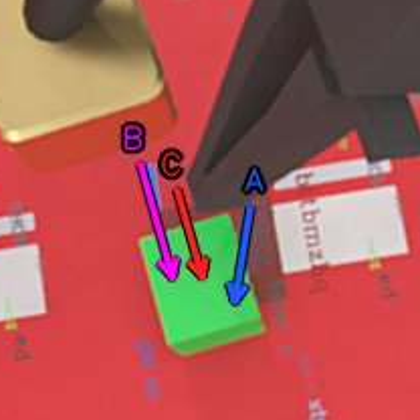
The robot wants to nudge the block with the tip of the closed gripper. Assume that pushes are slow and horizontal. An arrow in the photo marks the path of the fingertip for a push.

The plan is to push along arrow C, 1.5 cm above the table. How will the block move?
It slides along with almost no turn.
